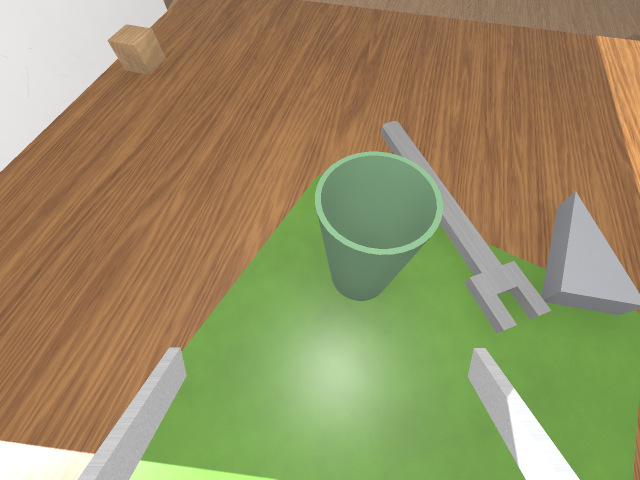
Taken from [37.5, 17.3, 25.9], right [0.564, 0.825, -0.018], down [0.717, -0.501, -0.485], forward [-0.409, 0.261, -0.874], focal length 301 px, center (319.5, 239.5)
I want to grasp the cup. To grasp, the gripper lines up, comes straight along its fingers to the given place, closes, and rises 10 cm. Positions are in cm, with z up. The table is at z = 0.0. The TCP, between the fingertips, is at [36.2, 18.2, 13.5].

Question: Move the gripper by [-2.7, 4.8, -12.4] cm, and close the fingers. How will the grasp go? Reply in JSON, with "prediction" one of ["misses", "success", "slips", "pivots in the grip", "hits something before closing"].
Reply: {"prediction": "misses"}

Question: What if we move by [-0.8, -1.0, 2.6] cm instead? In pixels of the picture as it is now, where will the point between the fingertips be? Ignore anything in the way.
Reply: [284, 346]

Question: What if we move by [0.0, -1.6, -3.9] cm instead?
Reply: [299, 390]

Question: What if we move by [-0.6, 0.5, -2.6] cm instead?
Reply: [326, 350]
